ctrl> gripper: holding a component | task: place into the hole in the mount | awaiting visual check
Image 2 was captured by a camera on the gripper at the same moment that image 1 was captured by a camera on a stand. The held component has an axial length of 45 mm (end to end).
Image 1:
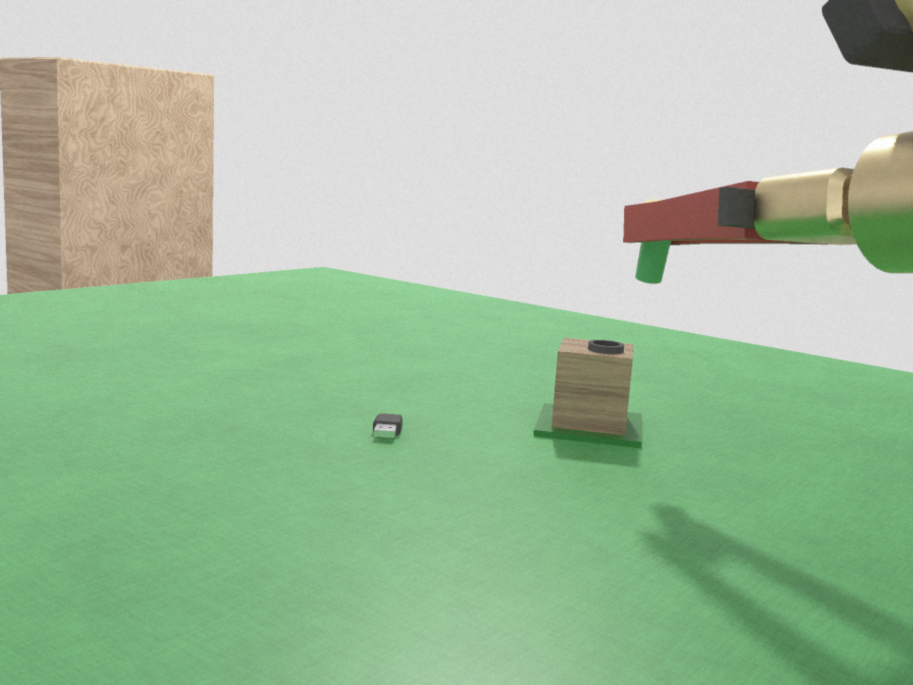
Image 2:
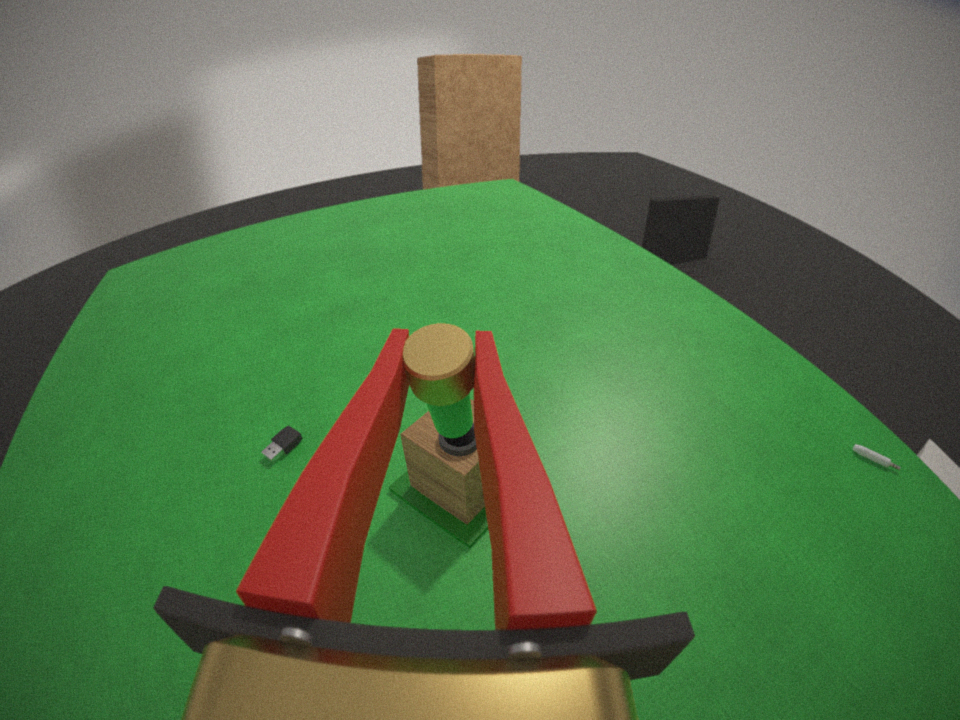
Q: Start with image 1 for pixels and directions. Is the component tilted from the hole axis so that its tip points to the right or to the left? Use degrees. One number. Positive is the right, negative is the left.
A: -5
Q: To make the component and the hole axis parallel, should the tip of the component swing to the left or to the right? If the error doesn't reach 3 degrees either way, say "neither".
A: Right
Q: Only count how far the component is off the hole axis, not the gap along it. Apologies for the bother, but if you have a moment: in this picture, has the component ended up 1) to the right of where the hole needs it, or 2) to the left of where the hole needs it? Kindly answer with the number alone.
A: 1
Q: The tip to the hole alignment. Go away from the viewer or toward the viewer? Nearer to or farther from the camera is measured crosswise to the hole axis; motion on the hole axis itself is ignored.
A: Away
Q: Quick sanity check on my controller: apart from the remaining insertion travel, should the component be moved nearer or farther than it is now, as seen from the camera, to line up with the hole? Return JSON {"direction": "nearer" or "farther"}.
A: {"direction": "farther"}
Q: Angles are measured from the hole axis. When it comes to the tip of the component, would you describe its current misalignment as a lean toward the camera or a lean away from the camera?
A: Away
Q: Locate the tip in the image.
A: (648, 278)
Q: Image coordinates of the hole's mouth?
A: (606, 343)
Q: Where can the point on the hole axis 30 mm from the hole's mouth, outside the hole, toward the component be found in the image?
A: (610, 295)
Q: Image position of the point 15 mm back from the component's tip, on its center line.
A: (653, 254)
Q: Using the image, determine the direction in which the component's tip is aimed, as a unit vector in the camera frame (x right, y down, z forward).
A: [-0.10, 0.90, 0.43]
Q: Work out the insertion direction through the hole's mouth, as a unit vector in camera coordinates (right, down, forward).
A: [-0.06, 0.98, 0.20]
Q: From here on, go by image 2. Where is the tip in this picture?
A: (453, 420)
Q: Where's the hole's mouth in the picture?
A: (459, 434)
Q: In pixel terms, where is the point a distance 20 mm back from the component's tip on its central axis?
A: (446, 392)
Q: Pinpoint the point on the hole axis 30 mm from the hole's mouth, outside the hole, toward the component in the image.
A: (457, 392)
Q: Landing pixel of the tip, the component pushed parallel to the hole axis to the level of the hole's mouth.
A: (458, 487)
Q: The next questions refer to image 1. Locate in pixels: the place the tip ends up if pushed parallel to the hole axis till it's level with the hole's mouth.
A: (640, 355)
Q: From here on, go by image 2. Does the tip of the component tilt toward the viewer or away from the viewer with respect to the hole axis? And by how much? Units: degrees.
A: Away, 13 degrees
